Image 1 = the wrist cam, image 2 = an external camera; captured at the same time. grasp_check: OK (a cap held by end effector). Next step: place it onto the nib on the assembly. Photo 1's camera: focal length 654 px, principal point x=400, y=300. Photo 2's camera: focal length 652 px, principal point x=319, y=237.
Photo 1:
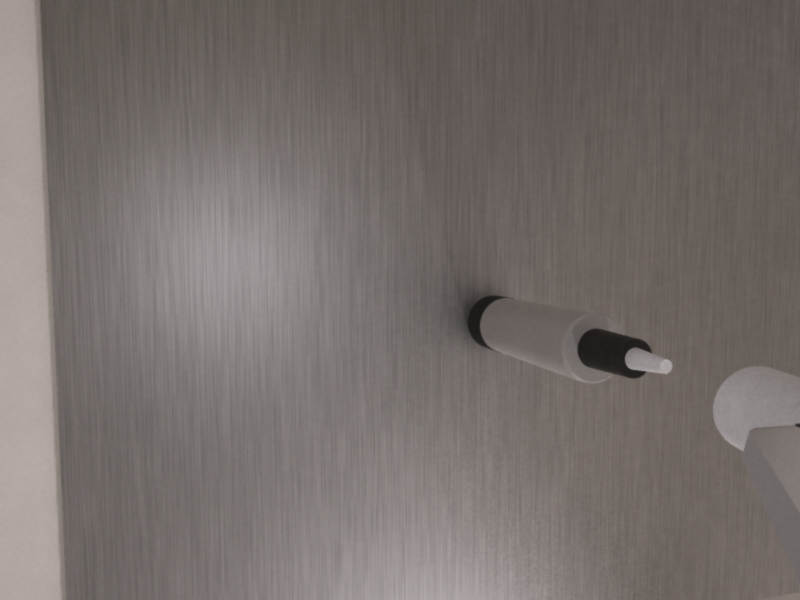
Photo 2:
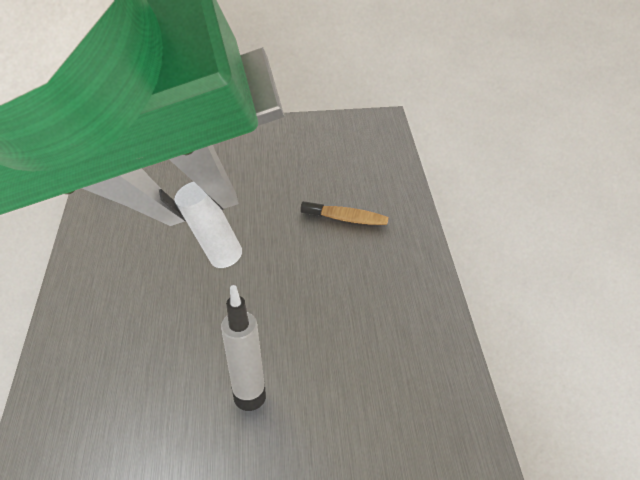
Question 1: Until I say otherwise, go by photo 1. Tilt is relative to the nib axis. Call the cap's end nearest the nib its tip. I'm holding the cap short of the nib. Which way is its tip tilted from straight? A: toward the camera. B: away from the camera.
B
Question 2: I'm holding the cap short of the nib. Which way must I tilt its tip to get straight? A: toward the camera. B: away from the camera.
A
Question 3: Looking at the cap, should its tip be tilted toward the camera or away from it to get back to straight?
toward
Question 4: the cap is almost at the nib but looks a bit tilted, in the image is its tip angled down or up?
its tip is angled up.
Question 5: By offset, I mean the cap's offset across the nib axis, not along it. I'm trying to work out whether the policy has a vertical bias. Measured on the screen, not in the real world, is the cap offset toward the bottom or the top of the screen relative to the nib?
Bottom
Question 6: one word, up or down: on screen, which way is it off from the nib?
down
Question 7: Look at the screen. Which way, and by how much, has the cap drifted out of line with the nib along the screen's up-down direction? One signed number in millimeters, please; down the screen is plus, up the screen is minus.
+2.8 mm
